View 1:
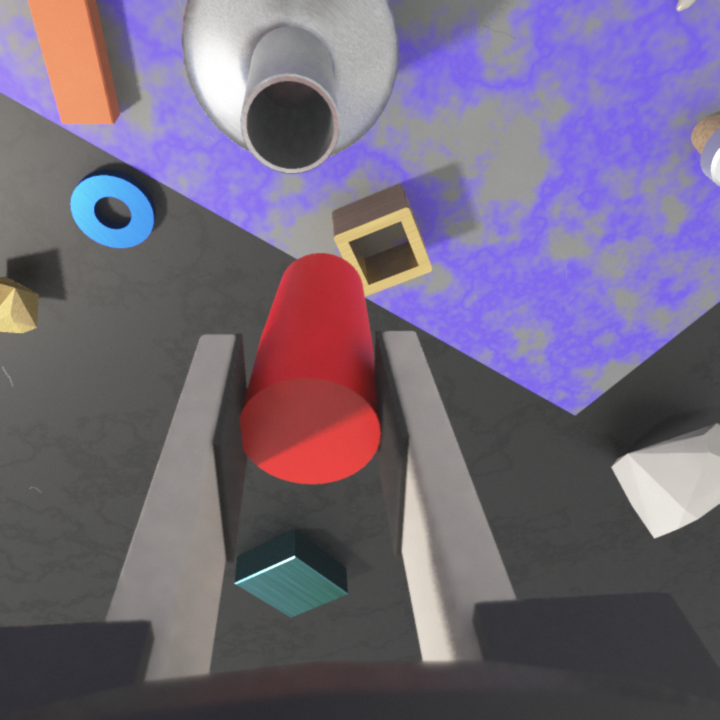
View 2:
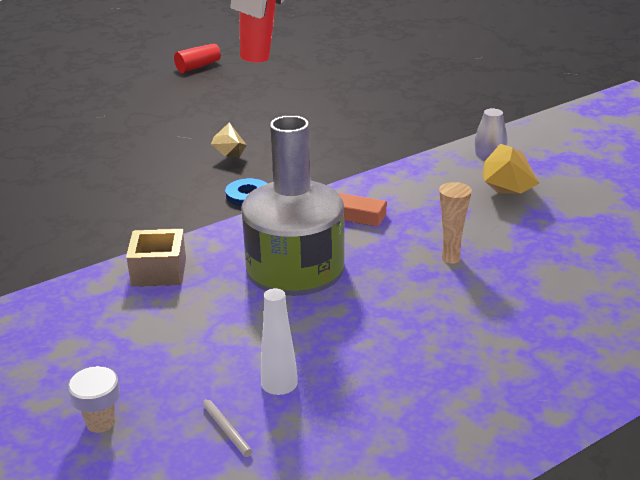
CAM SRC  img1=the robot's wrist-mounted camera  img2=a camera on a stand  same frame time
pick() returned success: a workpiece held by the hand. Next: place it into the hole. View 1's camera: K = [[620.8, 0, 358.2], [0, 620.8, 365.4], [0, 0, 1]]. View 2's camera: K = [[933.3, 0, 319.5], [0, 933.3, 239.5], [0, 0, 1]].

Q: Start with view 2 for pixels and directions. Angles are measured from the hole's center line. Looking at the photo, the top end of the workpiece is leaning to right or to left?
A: right
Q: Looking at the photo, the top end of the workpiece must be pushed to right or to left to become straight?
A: left
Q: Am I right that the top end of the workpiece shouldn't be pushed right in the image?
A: Yes
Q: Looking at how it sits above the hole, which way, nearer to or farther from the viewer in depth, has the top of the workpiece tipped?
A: Away from the viewer
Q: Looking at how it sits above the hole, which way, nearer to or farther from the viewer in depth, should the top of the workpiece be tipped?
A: Toward the viewer
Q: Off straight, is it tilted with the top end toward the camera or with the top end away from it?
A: Top away
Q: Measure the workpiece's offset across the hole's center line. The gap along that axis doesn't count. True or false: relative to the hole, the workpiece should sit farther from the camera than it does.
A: False
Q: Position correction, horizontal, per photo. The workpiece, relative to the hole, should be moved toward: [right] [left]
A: Right
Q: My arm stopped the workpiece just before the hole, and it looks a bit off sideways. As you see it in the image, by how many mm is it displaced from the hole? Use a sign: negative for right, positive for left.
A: +18.1 mm
